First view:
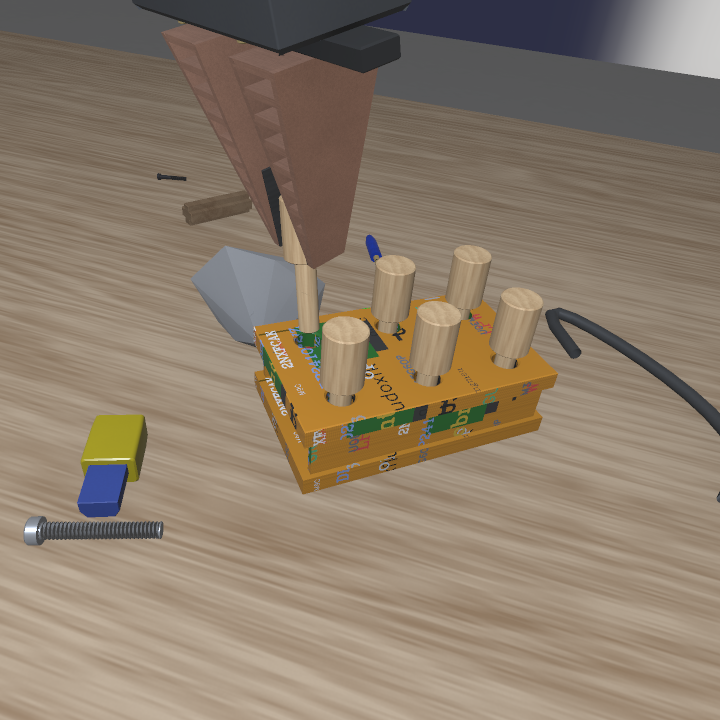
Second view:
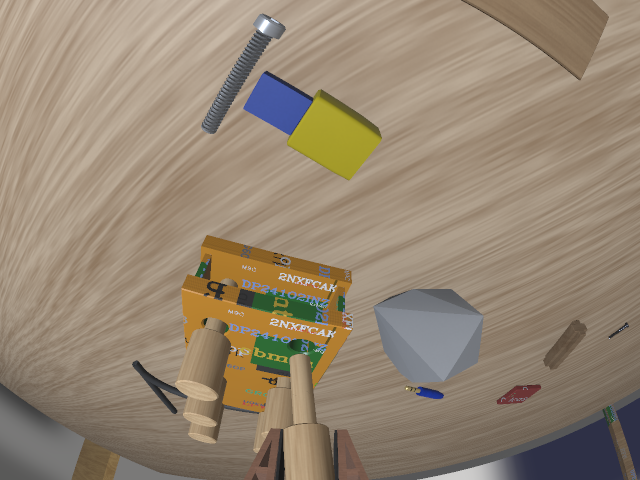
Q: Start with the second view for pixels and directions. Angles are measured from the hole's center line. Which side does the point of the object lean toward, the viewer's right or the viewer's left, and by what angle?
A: The viewer's left, 8°
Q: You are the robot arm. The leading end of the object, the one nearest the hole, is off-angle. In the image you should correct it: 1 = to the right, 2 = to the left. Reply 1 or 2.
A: 1
